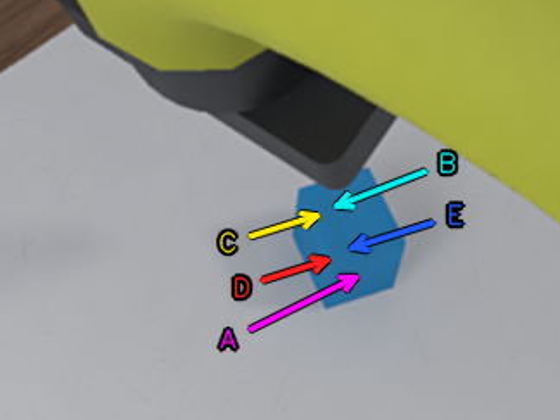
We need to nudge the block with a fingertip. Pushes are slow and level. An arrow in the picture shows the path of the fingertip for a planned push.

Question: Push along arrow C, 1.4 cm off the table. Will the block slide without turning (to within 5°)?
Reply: No.
